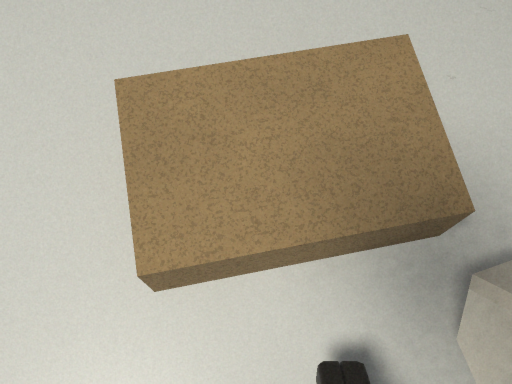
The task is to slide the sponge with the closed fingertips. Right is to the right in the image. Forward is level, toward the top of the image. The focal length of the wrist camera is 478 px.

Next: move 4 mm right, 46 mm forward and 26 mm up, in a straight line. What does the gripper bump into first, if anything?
Nothing
